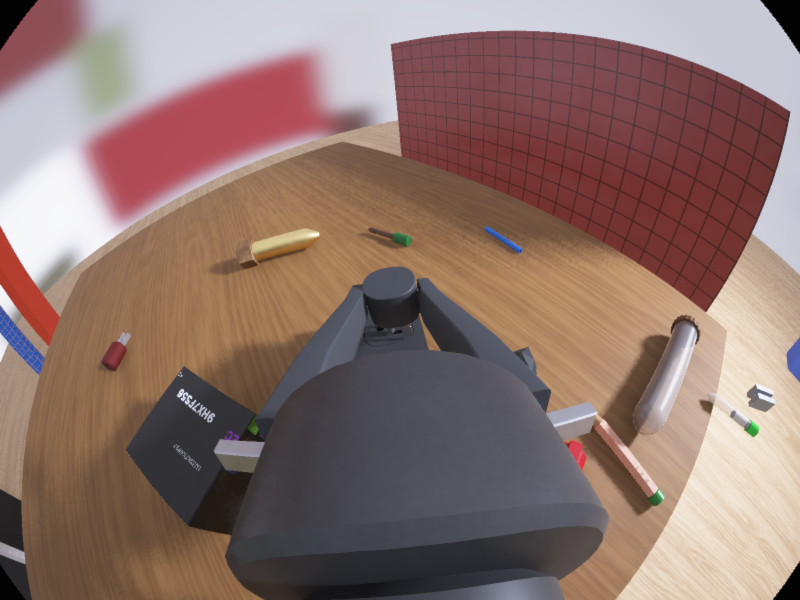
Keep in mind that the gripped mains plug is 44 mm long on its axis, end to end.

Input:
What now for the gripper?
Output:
Swing the gripped mains plug's upper end 4° to the right, pivoting on its bottom. Roll it 4° anticlockwise, as seen from its upper end. Move the gripped mains plug 8.0 mm to the left and 7.2 mm further from the camera. Then guide it straight in.
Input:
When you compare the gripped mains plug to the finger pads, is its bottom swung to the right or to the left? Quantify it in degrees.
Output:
Right, 6°
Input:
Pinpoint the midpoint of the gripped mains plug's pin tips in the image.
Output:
x=399, y=330
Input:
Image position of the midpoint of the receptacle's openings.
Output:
x=387, y=326
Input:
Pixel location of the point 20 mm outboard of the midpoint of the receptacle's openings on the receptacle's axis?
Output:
x=384, y=307
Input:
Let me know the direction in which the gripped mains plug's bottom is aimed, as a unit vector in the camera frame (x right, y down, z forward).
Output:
[0.16, 0.71, 0.69]
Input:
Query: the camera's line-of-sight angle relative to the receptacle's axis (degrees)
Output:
41°
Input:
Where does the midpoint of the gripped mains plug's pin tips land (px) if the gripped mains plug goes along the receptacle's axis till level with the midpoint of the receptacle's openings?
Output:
x=400, y=332
